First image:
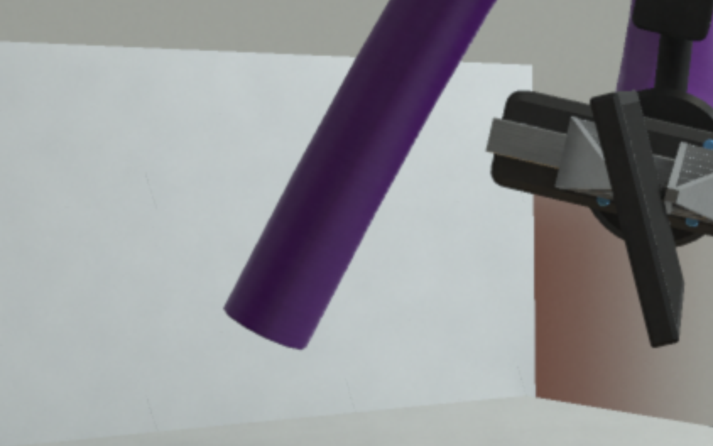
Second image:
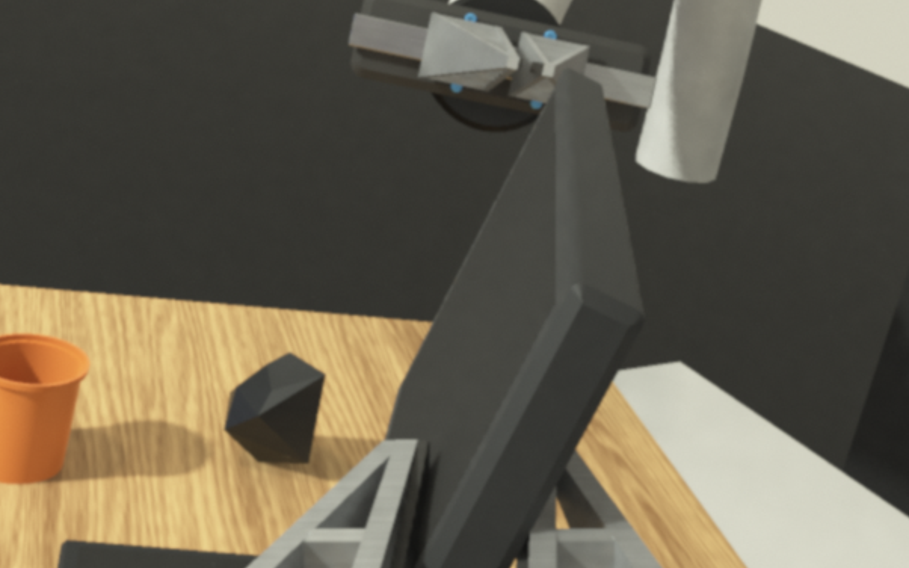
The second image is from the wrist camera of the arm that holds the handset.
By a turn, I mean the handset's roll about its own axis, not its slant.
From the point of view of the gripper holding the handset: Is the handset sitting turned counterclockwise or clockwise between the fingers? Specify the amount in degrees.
27.0 degrees clockwise

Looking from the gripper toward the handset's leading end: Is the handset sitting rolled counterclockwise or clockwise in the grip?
clockwise

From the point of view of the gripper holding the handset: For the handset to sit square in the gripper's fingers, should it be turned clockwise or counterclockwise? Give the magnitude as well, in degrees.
27.0 degrees counterclockwise

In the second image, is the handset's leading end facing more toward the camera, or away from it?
away

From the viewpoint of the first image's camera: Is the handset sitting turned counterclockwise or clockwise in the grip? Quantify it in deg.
27.0 degrees counterclockwise
